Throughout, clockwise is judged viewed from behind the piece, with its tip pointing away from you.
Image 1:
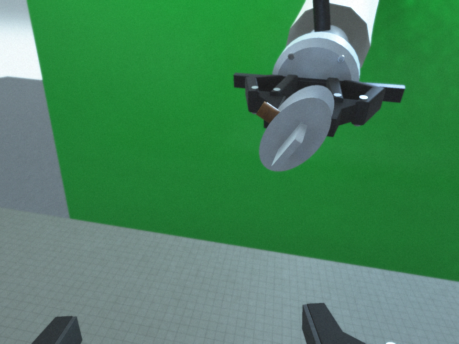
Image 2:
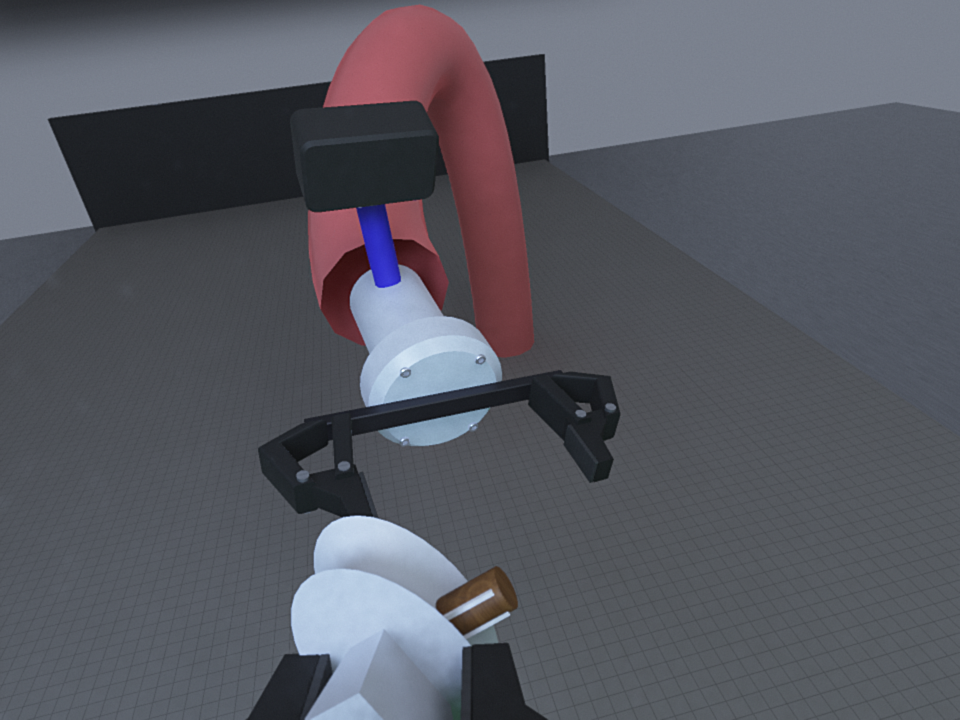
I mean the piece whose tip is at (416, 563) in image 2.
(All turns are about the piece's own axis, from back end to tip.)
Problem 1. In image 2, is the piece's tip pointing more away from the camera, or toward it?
Away
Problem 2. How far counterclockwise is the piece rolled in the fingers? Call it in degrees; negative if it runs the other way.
30
